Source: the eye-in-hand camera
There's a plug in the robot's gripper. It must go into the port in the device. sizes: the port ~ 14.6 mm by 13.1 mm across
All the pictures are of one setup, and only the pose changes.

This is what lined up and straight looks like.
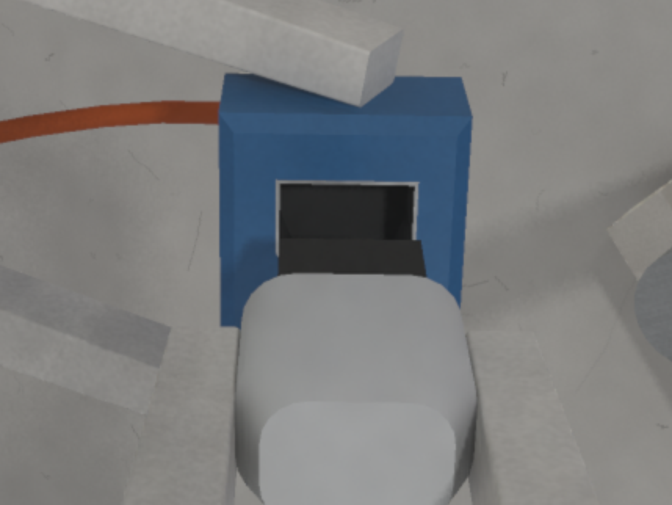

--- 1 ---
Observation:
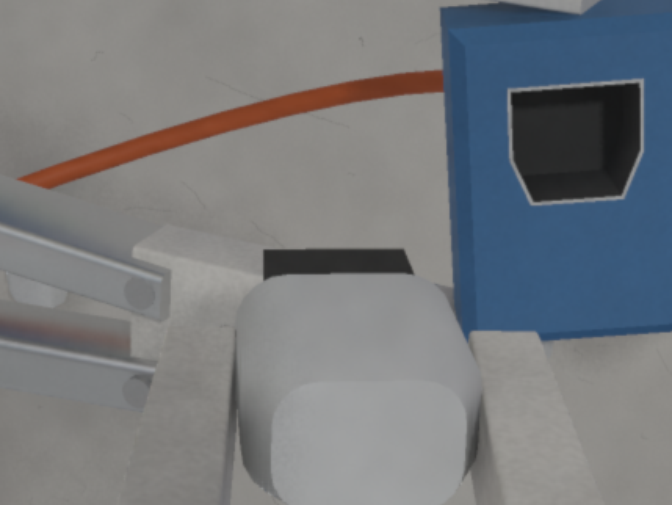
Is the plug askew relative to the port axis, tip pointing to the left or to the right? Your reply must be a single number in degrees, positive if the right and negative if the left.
-5

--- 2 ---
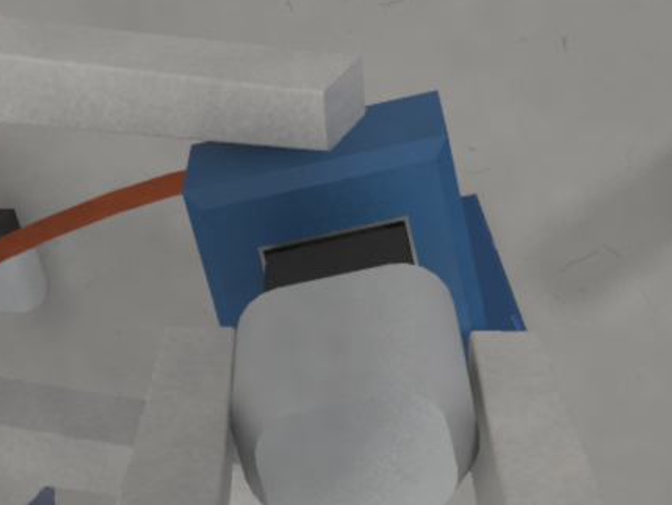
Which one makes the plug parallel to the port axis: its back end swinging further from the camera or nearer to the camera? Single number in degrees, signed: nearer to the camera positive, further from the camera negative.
0
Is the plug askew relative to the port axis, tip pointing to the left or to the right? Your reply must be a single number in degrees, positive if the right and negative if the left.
0

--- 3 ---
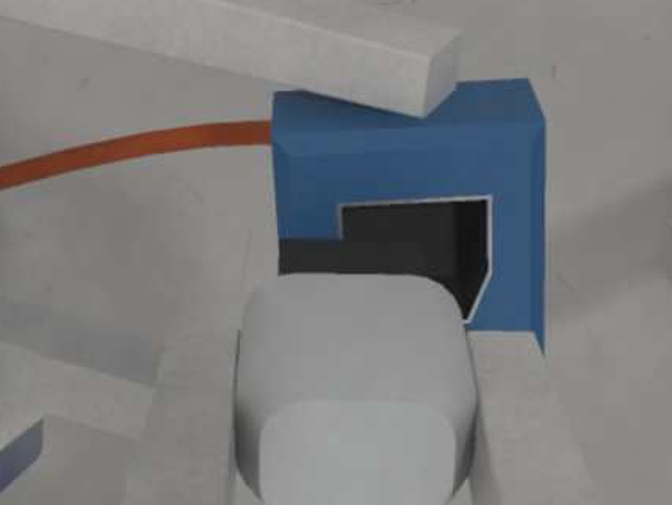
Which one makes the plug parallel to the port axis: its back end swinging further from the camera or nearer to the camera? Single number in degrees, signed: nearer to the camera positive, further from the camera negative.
0
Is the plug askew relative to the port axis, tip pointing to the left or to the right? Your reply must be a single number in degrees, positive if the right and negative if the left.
0
